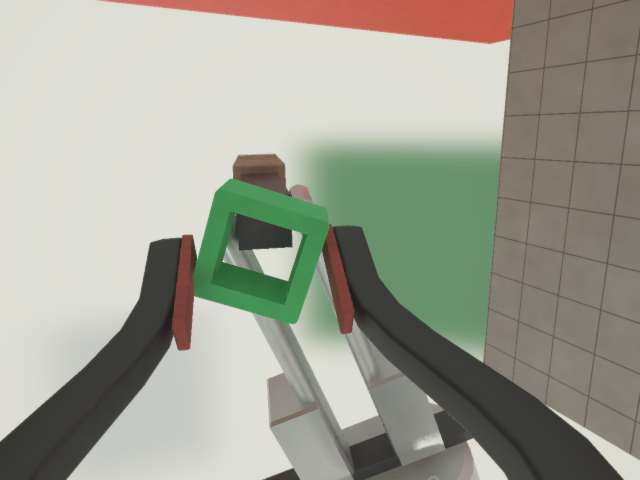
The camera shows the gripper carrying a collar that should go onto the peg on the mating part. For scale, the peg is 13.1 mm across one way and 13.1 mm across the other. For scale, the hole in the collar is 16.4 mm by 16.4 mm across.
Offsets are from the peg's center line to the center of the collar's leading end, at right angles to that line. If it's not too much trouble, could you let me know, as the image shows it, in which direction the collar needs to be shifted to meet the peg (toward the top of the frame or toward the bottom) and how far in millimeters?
Toward the top of the frame, 4 mm
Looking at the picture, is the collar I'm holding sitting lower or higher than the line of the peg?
lower
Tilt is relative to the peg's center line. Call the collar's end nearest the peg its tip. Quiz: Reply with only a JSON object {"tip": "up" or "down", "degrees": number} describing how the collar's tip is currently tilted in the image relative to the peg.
{"tip": "up", "degrees": 3.0}
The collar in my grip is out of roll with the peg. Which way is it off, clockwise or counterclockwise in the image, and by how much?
Clockwise, by 19.2°.
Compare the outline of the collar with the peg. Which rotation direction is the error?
Clockwise
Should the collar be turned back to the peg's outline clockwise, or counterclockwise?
counterclockwise
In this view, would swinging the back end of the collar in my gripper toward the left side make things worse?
Yes
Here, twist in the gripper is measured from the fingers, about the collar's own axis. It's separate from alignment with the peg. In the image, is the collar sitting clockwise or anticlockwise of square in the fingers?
clockwise
